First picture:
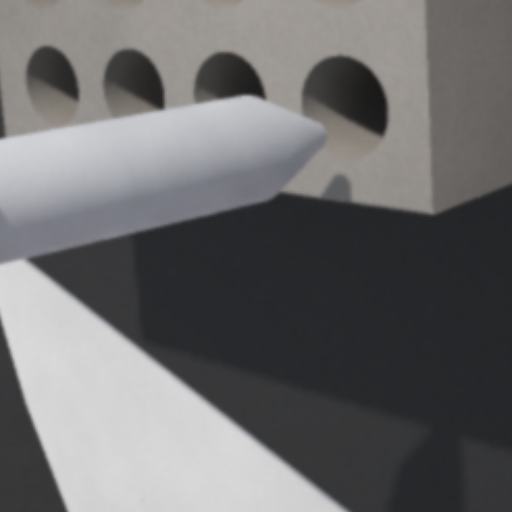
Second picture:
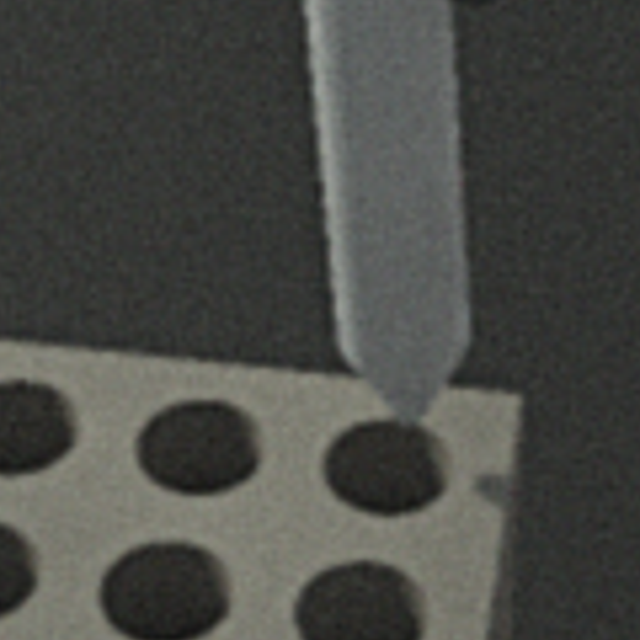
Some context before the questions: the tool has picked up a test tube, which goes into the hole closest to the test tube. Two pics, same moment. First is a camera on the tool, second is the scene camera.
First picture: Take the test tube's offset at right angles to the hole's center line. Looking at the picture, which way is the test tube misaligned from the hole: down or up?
Down
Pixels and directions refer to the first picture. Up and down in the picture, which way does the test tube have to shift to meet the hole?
Up
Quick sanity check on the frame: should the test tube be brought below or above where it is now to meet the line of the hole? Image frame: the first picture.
Above
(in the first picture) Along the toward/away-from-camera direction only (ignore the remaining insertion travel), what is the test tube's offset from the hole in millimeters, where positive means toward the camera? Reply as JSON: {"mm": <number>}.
{"mm": 0.7}
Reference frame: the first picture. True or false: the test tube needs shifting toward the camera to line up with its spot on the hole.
False
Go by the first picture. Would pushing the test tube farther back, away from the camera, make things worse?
No
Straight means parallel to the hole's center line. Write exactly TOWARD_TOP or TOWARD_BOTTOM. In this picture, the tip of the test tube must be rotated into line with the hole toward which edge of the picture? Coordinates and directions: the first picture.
TOWARD_TOP
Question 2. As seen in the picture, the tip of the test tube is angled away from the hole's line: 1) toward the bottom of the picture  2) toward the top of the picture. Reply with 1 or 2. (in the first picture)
1
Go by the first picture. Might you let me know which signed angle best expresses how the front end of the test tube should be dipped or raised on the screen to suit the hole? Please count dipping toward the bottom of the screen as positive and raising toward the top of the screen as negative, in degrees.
-4°
